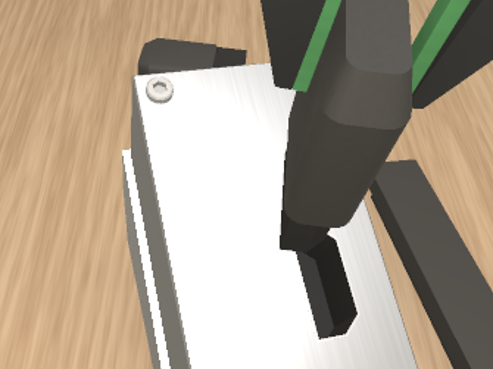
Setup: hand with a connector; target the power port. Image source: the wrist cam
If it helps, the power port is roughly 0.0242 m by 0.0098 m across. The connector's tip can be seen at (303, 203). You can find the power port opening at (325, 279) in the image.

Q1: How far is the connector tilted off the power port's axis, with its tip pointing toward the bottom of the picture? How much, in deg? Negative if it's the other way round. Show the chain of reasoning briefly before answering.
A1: Tip at (303, 203)
50 mm back along its center line: (376, 23)
If it were straight, that would be at (410, 56)
The difference has a component of 33.0 px toward the top of the picture
At about 6.1 px/mm, that's 33.0 / 6.1 = 5.4 mm
Its back end leans asin(5.4 / 50) = 6° that way, so its tip points toward the bottom of the picture
So: 6
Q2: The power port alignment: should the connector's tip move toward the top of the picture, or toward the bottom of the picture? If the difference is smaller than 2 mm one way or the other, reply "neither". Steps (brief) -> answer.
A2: Tip at (303, 203), power port at (325, 279)
Gap along the axis ≈ 3.7 mm
Pushed straight in, it lands at (298, 209)
Its miss has a component of 69.2 px toward the top of the picture
Scale that way ≈ 4.34 px/mm
Offset = 69.2 / 4.34 = 15.9 mm
So: Down
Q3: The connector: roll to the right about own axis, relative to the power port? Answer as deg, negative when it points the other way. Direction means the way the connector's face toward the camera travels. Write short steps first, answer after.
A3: Across its tip, its midline runs from (281, 200) to (324, 205)
Matched to the power port, that would run from (282, 206) to (323, 199)
So it's rolled about 19° to the left
So: -19
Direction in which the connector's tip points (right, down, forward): [-0.05, 0.44, 0.90]
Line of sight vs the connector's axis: 32°
